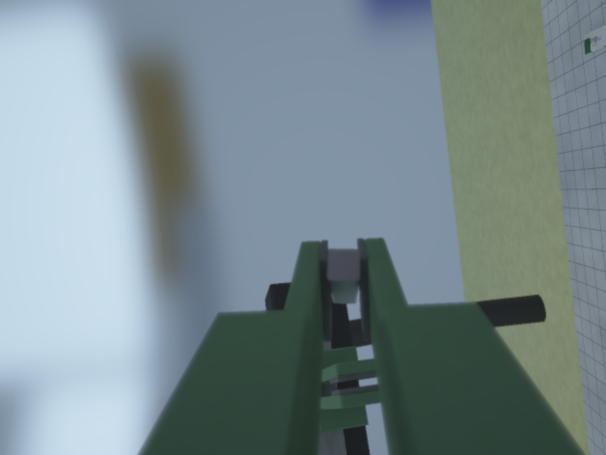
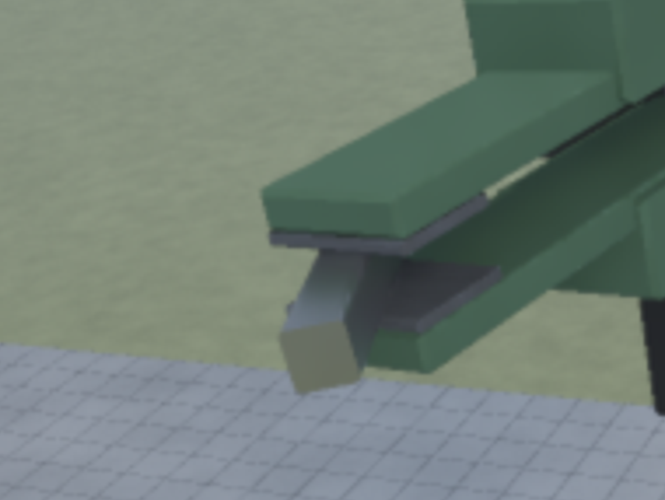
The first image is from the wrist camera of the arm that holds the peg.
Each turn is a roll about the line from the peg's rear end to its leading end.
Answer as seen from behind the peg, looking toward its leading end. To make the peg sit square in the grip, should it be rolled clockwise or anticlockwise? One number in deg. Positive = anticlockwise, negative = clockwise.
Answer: +4
